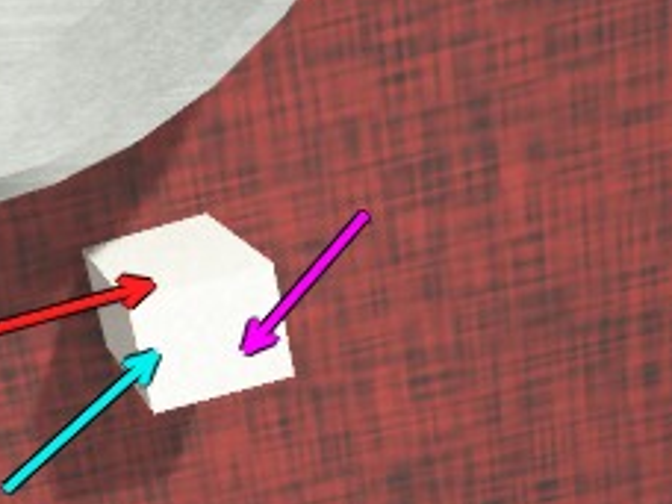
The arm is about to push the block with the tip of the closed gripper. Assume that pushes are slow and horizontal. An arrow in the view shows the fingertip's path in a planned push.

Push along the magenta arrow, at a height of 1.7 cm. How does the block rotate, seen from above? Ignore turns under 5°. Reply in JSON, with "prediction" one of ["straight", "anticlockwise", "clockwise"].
{"prediction": "clockwise"}
